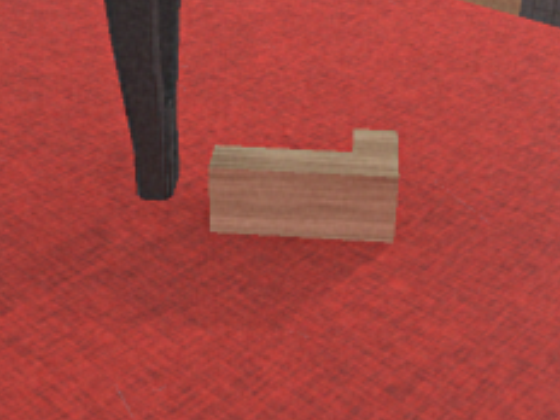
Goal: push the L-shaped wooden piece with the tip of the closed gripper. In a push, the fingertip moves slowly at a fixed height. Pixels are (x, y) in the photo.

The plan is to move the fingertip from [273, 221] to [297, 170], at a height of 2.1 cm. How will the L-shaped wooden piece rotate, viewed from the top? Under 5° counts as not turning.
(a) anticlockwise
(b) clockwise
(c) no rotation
b
